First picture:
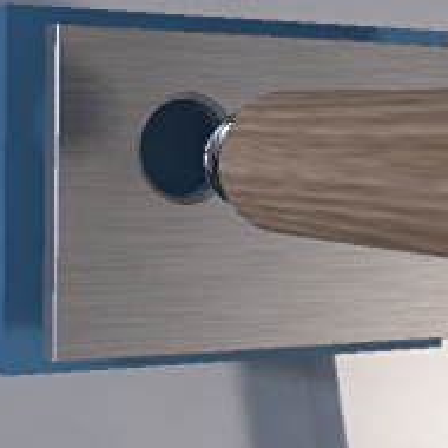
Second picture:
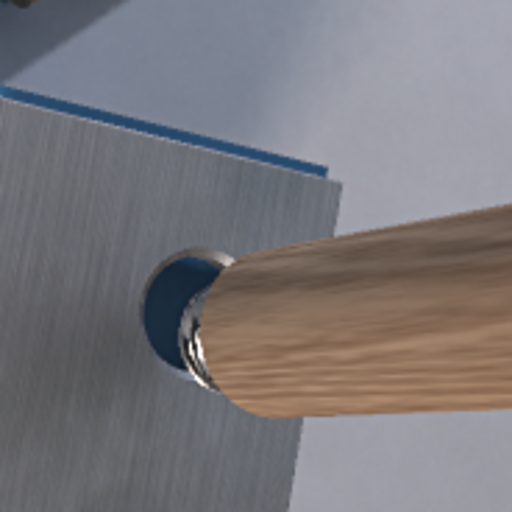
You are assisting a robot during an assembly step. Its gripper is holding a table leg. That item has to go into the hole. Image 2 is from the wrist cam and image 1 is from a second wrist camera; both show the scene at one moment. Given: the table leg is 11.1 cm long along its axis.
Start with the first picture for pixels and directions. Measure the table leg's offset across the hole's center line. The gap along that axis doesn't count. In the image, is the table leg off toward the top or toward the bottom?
Bottom

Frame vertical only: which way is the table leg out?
Toward the bottom

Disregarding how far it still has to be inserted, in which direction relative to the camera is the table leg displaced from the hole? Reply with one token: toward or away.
away

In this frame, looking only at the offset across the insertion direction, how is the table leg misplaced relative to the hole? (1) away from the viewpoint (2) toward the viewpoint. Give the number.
1

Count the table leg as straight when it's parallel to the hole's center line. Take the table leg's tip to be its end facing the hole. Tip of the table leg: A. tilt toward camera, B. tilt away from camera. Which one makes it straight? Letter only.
A
